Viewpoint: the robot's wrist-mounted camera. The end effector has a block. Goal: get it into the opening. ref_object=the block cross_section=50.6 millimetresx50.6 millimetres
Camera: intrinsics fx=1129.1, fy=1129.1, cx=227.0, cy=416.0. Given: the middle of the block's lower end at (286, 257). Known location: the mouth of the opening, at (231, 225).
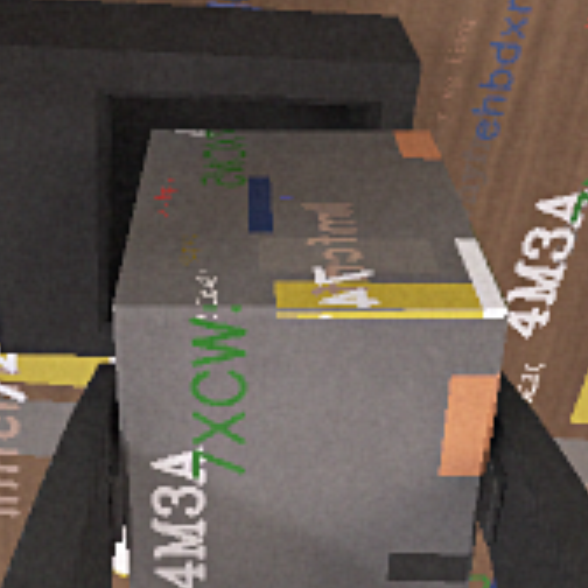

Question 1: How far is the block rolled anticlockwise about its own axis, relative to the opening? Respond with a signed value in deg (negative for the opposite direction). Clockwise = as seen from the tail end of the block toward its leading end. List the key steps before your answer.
Across its leading end, its midline runs from (161, 256) to (411, 257)
Matched to the opening, that would run from (161, 249) to (410, 264)
So it's rolled about 3° anticlockwise
Answer: 3

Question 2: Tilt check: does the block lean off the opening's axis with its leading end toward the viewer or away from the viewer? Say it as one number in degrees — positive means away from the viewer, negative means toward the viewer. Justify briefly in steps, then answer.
If it were straight, the block would be seen about 29° from end-on
It's seen about 24° from end-on
Its tail end leans 29 - 24 = 5° toward the viewer, so its leading end points away from the viewer
Answer: 5

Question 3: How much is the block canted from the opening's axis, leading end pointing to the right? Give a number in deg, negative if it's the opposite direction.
2

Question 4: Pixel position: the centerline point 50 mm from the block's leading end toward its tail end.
(296, 386)

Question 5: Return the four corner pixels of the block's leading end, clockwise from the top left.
(157, 133), (422, 135), (401, 367), (165, 365)

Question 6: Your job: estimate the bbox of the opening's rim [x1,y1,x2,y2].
[105, 99, 371, 333]

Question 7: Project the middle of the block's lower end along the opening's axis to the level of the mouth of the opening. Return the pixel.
(279, 213)

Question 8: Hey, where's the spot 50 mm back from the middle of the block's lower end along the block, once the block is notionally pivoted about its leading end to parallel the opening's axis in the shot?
(310, 410)
